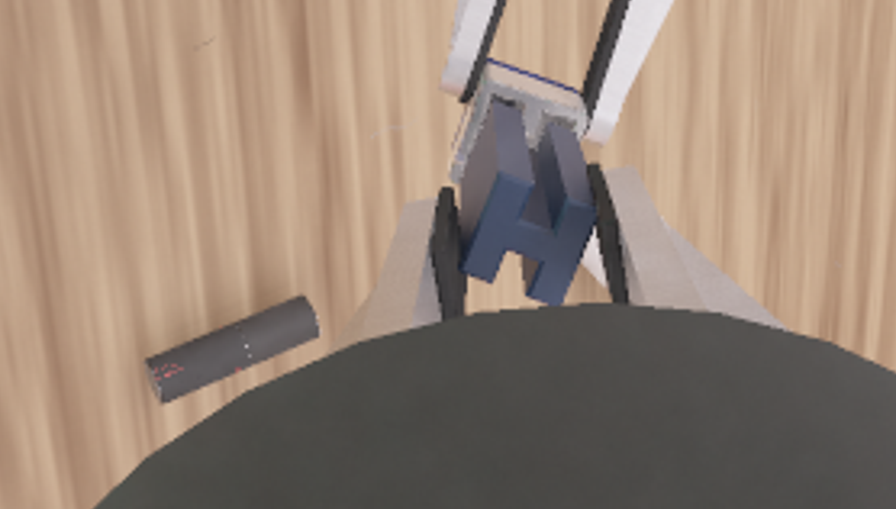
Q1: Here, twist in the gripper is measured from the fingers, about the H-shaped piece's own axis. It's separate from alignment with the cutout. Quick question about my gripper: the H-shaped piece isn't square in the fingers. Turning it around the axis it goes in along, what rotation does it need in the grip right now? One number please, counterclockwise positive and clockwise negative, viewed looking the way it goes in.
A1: 31°
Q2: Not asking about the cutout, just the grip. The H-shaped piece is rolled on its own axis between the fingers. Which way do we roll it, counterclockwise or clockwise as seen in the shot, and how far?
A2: Counterclockwise, 31°
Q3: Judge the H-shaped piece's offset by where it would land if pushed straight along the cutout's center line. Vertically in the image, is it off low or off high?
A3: High
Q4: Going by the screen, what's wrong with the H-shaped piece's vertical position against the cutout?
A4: It's high
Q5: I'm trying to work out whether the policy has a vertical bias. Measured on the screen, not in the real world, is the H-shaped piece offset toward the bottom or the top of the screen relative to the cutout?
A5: Top
